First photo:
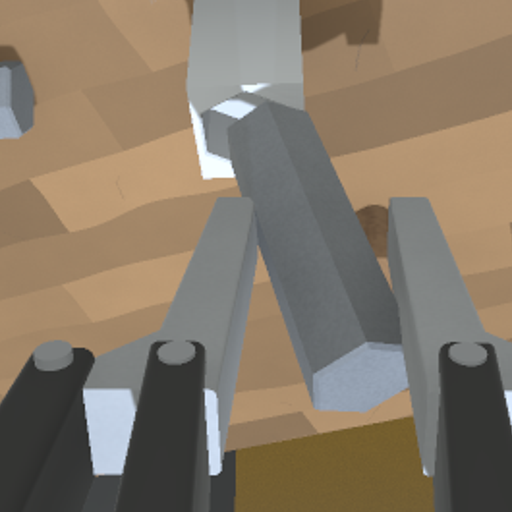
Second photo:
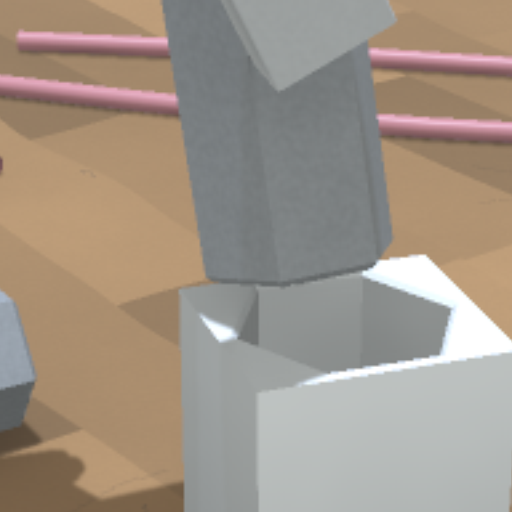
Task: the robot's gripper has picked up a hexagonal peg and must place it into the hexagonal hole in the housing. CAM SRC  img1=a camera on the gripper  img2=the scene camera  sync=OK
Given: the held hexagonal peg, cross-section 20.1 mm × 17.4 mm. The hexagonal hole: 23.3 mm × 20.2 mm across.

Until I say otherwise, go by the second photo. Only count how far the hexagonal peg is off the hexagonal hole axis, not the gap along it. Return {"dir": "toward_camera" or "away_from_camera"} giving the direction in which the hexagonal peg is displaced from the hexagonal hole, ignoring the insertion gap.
{"dir": "away_from_camera"}
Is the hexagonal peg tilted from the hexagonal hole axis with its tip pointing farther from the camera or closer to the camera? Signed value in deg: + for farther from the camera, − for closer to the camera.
-12
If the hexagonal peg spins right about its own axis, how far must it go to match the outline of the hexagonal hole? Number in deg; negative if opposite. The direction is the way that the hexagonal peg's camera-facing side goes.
1
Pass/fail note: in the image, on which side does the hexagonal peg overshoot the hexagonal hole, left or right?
Left
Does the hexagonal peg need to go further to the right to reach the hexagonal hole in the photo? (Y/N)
Y
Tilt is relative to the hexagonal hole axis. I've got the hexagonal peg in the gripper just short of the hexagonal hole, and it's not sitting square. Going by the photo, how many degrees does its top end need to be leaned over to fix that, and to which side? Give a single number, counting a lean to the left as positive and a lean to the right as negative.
-9°
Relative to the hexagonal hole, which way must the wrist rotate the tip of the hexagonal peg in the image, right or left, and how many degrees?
Left, 9 degrees
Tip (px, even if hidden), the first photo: [268, 136]
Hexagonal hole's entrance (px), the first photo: [250, 133]
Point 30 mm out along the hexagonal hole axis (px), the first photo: [248, 240]
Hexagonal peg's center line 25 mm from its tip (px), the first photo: [300, 216]
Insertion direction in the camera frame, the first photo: [-0.04, -0.77, 0.64]
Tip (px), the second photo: [301, 265]
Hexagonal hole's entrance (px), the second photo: [346, 318]
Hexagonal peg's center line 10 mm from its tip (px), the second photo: [287, 167]
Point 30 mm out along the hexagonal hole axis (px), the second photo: [353, 29]
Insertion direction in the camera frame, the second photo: [-0.04, 0.85, 0.52]
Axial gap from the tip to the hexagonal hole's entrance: 5 mm
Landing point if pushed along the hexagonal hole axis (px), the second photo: [301, 306]
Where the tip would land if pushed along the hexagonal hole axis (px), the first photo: [268, 121]
